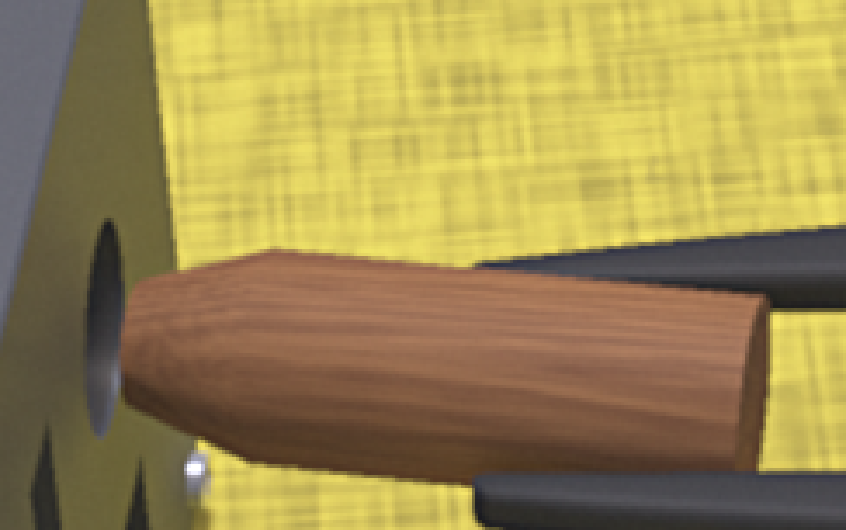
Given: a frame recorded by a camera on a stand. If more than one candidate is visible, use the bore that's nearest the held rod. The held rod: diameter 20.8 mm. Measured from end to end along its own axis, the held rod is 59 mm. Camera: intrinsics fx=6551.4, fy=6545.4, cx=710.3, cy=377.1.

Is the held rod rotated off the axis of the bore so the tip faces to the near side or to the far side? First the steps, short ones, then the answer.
If it were straight, the held rod would be seen about 80° from end-on
It's seen about 77° from end-on
Its tail end leans 80 - 77 = 3° to the near side, so its tip points to the far side
=> Far side

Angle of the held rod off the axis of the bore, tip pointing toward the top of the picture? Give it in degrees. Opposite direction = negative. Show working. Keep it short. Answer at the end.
Tip at (135, 343)
50 mm back along its center line: (654, 396)
If it were straight, that would be at (659, 365)
The difference has a component of 31.6 px toward the bottom of the picture
At about 10.62 px/mm, that's 31.6 / 10.62 = 3.0 mm
Its tail end leans asin(3.0 / 50) = 3° that way, so its tip points toward the top of the picture
=> 3

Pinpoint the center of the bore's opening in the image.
(104, 328)

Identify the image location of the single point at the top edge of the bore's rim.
(109, 217)

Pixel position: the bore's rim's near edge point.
(84, 327)

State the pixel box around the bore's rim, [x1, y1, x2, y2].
[84, 218, 124, 438]

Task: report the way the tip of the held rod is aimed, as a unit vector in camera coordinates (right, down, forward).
[-0.99, -0.10, 0.14]

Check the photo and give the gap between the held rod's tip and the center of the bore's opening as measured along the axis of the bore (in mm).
2.8 mm

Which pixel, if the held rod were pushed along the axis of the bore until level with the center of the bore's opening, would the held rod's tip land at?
(106, 342)

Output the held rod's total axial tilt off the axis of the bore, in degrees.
5°
